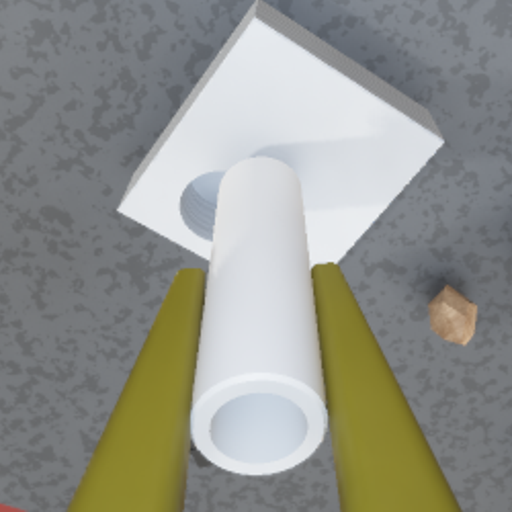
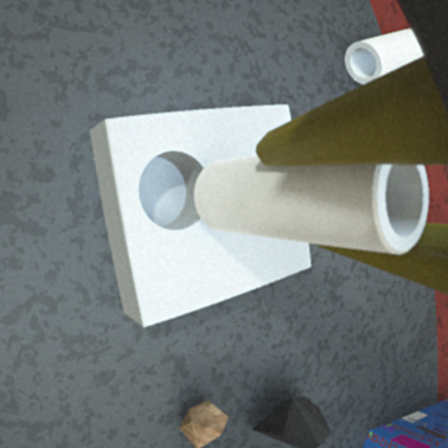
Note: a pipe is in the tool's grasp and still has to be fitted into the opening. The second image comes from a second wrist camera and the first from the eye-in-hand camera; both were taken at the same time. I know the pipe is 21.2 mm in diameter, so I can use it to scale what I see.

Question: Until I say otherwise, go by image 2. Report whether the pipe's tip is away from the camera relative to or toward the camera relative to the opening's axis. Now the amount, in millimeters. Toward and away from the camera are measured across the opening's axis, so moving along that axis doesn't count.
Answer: Away, 13.4 mm
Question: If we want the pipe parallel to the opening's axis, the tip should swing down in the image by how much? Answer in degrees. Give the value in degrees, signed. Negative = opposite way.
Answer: 1
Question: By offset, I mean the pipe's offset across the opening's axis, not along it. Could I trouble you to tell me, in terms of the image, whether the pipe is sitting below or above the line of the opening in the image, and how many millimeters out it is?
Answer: Below, 2.3 mm
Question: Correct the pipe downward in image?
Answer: No
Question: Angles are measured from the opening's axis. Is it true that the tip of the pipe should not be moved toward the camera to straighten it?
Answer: Yes
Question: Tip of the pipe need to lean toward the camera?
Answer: No
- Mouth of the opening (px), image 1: (222, 207)
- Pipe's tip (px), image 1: (260, 193)
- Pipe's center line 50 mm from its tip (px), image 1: (259, 375)
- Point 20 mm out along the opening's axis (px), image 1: (213, 262)
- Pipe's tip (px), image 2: (225, 195)
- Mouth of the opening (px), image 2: (175, 190)
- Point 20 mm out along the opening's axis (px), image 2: (212, 187)
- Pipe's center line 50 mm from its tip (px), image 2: (368, 196)
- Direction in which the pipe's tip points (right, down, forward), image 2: [-0.48, -0.03, 0.87]
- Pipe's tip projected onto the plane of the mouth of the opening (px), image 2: (215, 195)
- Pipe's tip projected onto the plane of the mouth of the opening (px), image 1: (261, 180)
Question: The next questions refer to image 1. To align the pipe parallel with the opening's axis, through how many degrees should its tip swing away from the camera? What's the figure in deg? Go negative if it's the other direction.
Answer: -1
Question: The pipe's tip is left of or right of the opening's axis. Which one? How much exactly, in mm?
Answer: Right, 9.5 mm
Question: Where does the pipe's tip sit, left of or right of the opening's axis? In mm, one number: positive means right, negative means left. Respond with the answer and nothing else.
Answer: 9.5
